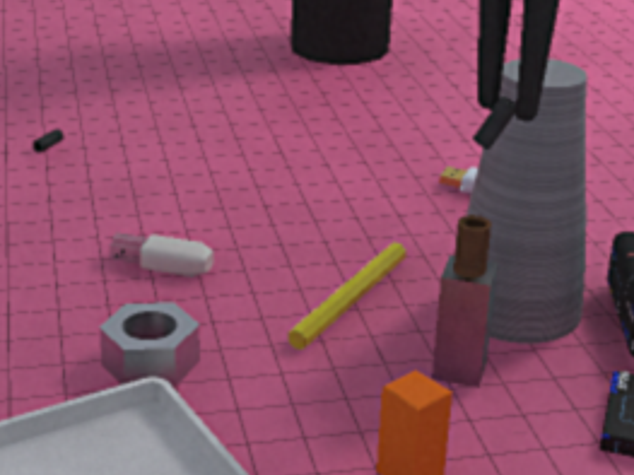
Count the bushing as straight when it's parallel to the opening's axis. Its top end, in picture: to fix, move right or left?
left
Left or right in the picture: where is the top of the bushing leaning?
Right
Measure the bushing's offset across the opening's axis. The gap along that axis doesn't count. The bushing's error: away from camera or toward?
Away from the camera.
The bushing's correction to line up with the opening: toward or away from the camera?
Toward
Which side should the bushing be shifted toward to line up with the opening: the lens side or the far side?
the lens side
